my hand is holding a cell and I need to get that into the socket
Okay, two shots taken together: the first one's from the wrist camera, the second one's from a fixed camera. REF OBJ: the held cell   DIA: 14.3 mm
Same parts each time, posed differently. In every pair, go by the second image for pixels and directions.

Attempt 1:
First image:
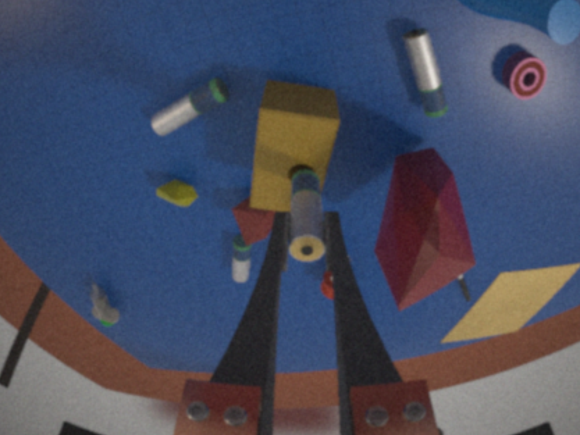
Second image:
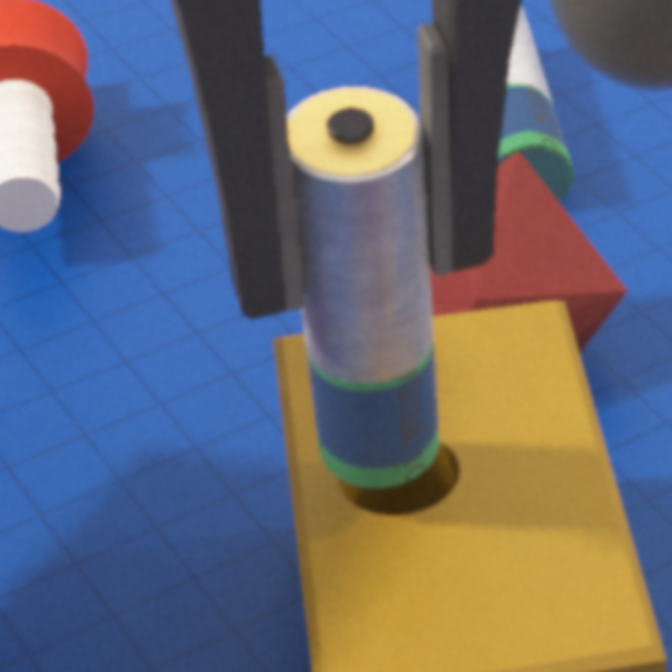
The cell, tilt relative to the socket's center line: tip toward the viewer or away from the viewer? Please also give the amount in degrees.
away, 8°
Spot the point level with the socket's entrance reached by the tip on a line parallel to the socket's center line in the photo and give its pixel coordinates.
[384, 484]
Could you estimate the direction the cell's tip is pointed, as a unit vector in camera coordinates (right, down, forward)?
[-0.07, 0.68, 0.73]

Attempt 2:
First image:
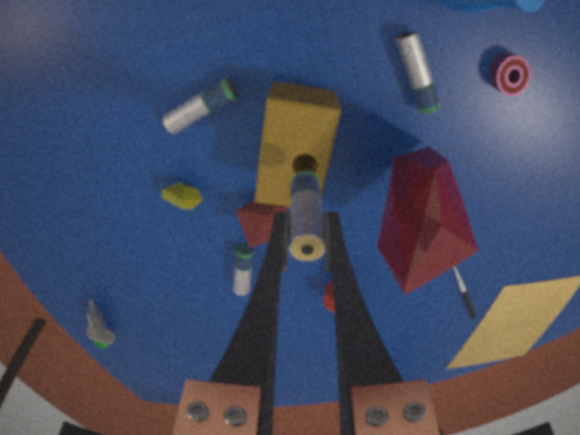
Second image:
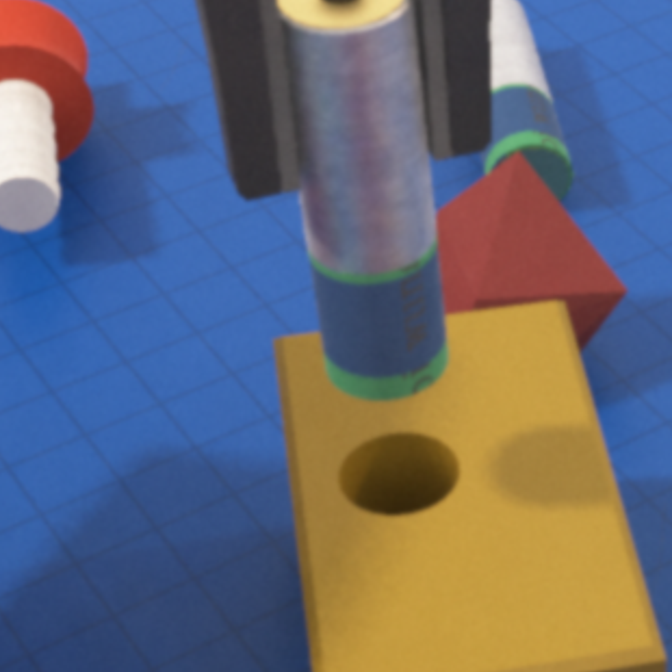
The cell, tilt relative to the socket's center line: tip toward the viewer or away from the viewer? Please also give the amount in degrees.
0°
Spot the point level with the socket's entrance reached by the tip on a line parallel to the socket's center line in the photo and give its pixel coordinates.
[399, 472]
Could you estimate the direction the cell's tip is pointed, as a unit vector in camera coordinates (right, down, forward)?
[-0.02, 0.77, 0.64]

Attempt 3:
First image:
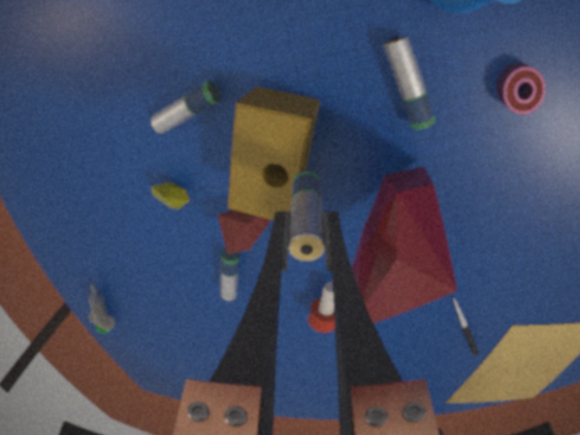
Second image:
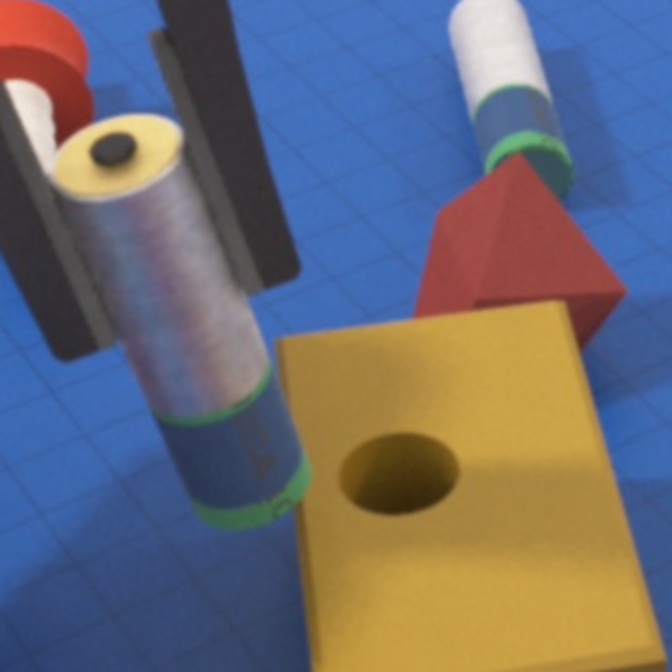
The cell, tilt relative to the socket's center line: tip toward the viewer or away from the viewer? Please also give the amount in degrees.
0°
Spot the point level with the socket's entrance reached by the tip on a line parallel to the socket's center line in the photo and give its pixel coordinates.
[256, 510]
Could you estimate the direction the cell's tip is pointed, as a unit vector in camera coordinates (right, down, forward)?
[0.12, 0.74, 0.66]

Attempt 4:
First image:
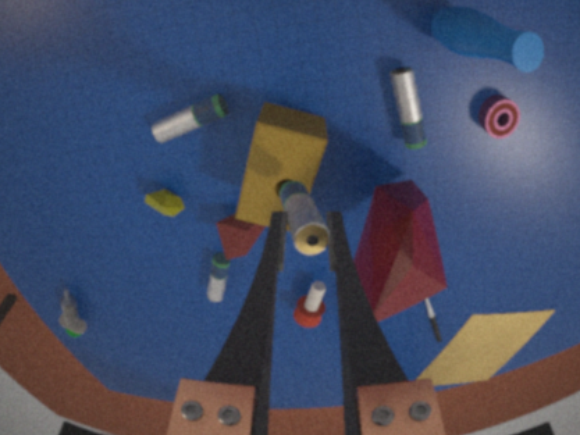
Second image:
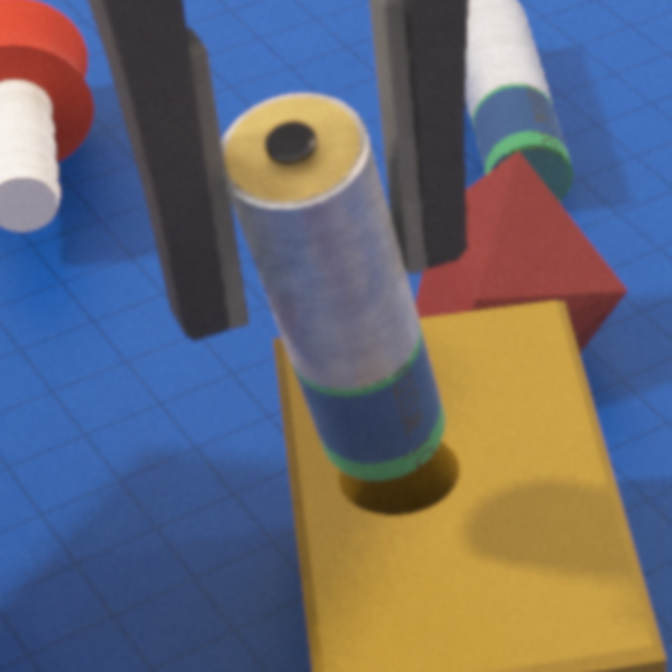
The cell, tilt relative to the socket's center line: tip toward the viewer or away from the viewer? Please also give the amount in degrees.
away, 14°
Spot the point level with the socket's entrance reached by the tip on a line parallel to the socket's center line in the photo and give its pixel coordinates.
[394, 525]
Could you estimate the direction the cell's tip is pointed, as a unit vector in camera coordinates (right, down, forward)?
[0.03, 0.58, 0.82]

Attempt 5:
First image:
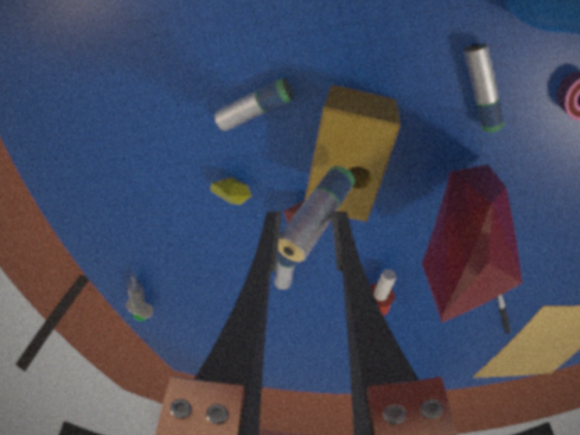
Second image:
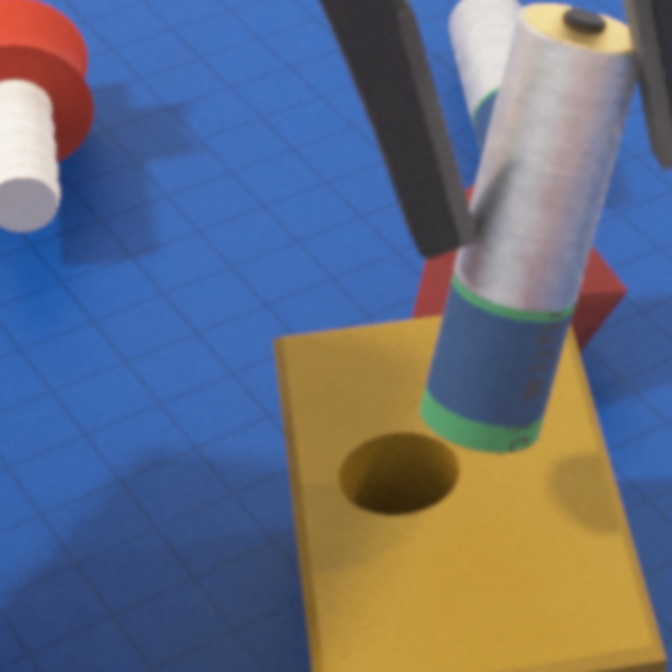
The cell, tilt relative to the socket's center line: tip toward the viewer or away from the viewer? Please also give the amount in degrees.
toward, 13°
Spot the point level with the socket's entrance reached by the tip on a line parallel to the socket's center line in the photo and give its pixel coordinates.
[484, 499]
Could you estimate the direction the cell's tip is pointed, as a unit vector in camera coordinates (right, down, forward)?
[-0.28, 0.88, 0.39]

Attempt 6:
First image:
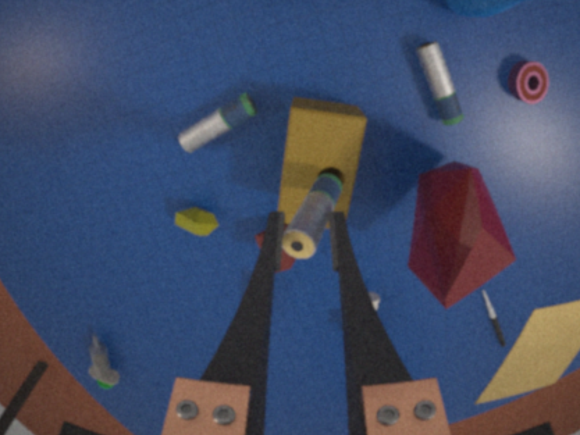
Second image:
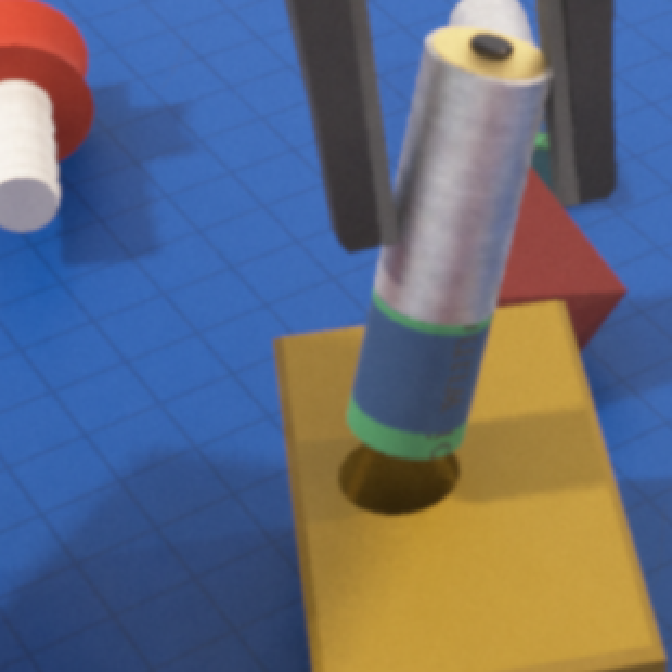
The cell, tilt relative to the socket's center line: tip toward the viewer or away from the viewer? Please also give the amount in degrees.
toward, 9°
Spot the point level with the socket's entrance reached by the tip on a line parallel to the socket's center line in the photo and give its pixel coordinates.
[409, 466]
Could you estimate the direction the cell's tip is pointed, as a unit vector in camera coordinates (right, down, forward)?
[-0.26, 0.85, 0.45]
